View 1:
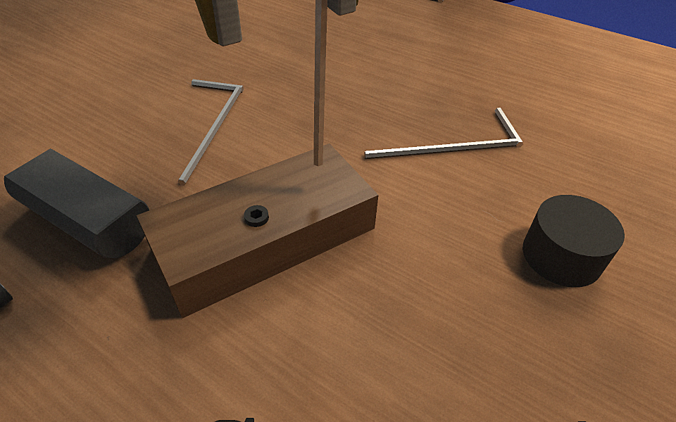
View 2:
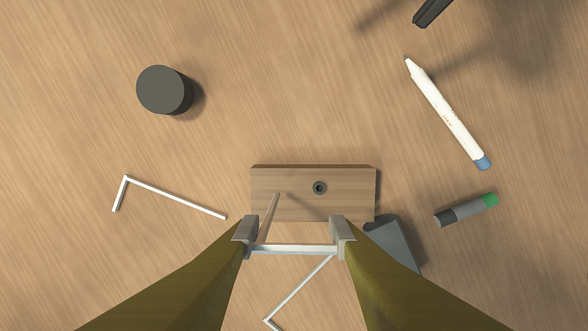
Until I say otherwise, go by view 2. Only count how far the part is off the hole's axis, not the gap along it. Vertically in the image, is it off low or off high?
Low
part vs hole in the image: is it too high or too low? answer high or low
low
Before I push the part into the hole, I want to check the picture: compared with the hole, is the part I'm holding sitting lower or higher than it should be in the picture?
lower
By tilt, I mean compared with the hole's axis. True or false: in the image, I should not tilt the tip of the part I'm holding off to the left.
False
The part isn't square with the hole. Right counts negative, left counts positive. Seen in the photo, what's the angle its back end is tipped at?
2°
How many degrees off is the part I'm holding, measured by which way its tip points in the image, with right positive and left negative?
2°
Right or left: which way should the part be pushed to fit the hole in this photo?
It should be pushed to the right.
